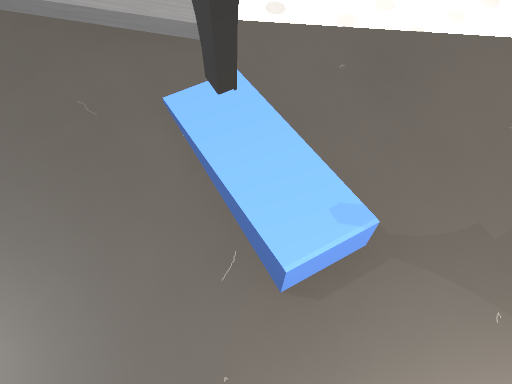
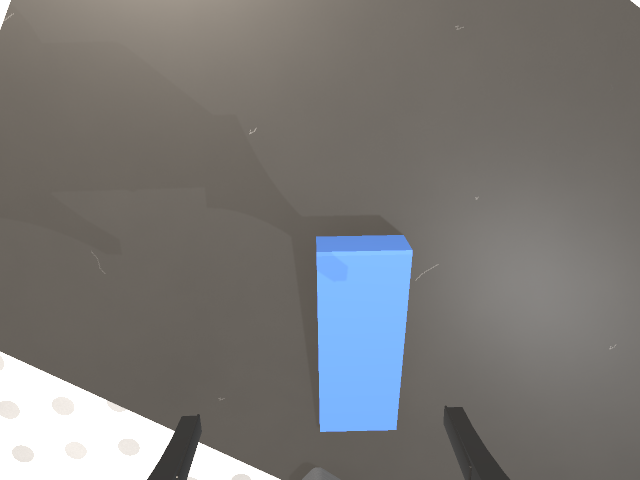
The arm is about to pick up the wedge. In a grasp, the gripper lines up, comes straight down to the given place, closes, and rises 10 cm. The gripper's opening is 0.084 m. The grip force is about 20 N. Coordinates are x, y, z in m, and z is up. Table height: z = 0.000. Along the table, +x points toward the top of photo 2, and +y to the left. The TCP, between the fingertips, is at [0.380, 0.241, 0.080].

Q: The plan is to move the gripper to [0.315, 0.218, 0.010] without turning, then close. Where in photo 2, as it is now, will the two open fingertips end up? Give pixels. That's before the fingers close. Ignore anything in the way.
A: [283, 433] and [441, 428]

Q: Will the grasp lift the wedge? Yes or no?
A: No

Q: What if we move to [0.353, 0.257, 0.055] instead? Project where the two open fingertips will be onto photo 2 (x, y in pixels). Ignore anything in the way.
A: [179, 435] and [383, 428]

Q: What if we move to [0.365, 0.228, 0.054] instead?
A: [249, 408] and [455, 401]
